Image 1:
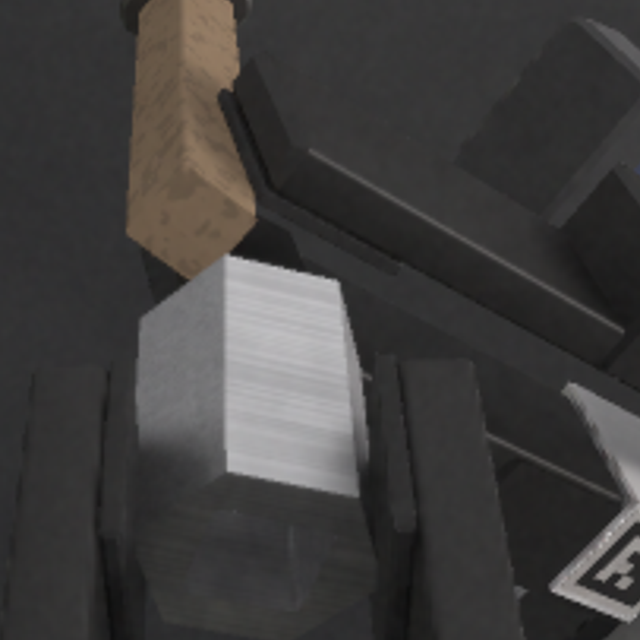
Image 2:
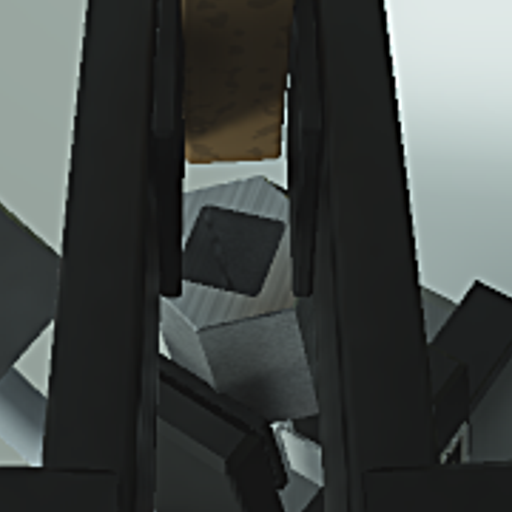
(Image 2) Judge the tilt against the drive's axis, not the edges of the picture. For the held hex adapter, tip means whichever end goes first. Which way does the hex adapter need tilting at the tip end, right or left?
Right

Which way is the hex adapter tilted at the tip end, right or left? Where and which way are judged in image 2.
Left

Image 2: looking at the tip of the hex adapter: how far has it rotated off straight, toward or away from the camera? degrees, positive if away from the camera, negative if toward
+4.6°

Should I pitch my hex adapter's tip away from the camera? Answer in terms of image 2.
No.

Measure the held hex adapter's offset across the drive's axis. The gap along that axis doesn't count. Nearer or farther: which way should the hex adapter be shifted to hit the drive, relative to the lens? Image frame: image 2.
Farther

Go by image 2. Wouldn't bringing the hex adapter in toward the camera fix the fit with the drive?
No
